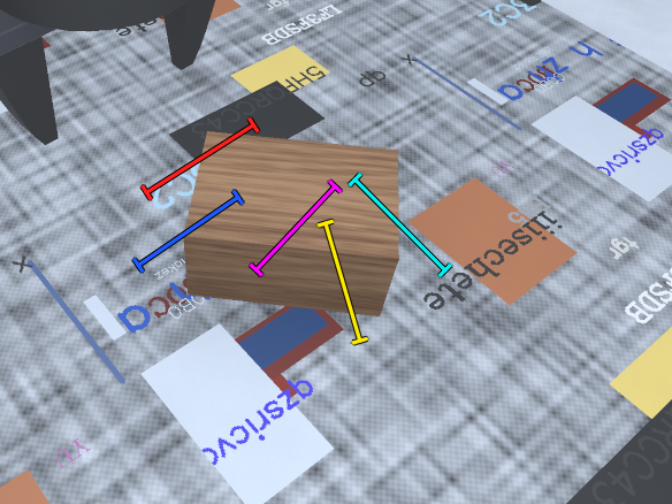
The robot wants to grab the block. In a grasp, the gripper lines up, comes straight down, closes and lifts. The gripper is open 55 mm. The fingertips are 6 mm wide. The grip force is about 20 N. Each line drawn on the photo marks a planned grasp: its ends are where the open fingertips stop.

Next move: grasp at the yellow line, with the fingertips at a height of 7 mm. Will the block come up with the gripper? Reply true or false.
false
